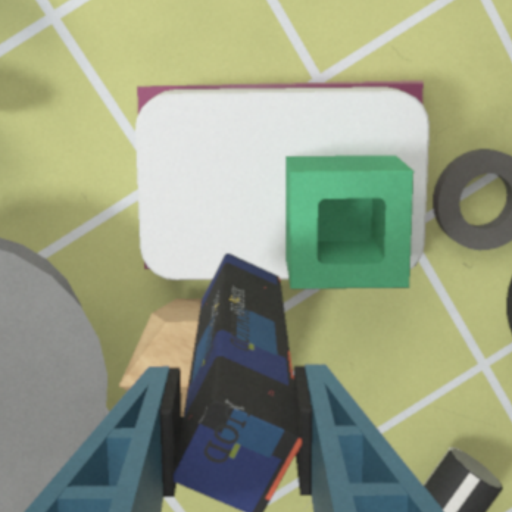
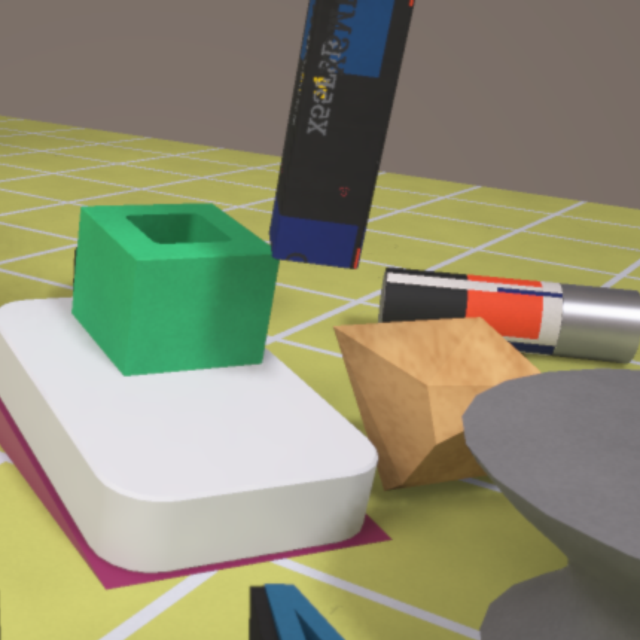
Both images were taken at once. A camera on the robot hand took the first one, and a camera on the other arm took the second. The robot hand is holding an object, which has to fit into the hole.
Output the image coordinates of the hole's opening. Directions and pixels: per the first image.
[351, 231]
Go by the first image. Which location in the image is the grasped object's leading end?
[240, 290]
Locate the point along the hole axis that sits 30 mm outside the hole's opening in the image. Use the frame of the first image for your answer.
[369, 266]
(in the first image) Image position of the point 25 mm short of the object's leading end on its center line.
[239, 328]
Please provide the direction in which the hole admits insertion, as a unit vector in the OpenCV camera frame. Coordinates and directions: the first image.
[0.00, -0.22, 0.98]
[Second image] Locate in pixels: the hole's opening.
[178, 228]
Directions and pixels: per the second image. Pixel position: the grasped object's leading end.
[311, 250]
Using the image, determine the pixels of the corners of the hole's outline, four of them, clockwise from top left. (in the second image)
[122, 215], [198, 213], [235, 241], [156, 244]
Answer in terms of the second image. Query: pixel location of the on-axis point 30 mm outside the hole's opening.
[196, 80]
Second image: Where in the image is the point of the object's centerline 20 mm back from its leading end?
[332, 144]
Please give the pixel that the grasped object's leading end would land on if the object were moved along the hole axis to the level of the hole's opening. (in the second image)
[307, 276]
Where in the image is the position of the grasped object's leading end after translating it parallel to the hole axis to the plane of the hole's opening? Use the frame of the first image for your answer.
[240, 283]
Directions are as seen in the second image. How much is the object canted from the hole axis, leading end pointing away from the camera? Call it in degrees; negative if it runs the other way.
-0.3
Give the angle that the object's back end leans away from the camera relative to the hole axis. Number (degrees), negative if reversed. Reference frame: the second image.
0.3
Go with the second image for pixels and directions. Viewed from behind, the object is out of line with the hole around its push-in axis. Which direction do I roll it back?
Counterclockwise
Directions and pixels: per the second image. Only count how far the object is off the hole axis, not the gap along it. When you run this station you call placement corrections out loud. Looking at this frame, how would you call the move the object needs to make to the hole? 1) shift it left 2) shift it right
1
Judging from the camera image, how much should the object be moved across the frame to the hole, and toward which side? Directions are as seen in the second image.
26.4 mm toward the left
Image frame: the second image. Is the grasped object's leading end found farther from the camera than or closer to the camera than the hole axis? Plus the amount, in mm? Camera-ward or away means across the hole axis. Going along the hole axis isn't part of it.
17.6 mm closer
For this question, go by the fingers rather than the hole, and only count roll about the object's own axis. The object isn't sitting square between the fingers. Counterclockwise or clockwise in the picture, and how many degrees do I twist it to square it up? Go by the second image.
Counterclockwise, 26.4°
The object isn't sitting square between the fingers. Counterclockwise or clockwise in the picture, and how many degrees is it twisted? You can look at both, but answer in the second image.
Clockwise, 26.4°
